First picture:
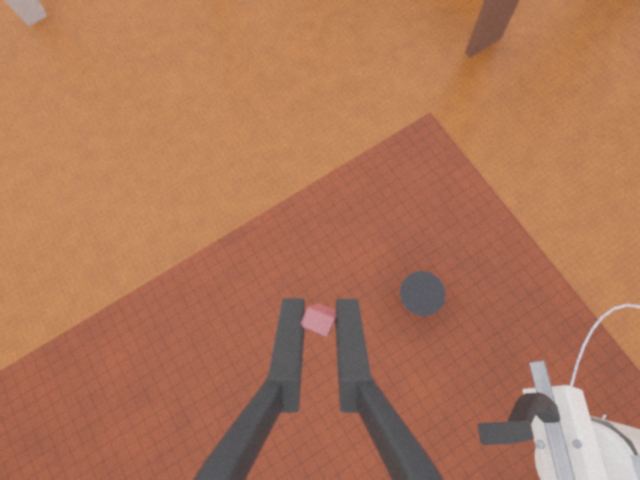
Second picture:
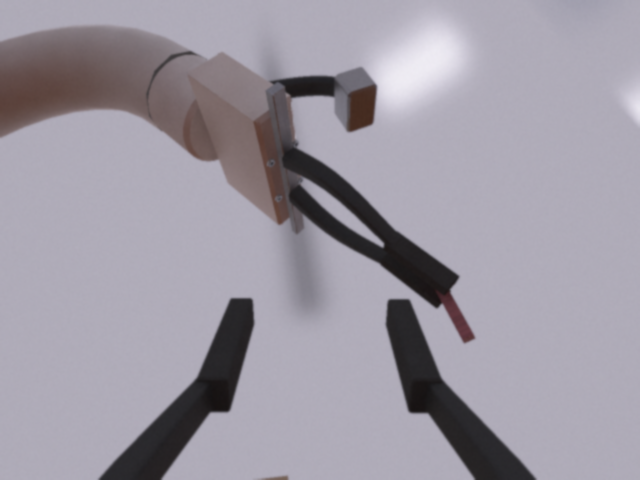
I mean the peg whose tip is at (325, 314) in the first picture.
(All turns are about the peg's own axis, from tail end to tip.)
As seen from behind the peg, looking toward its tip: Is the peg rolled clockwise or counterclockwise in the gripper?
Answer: Clockwise
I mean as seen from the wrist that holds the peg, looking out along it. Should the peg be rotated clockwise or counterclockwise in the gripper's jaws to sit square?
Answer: Counterclockwise
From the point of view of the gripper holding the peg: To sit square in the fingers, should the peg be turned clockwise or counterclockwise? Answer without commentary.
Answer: Counterclockwise
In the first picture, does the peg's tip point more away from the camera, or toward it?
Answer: Away
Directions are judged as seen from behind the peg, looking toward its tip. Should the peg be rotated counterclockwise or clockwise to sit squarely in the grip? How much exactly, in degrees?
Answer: 22° counterclockwise
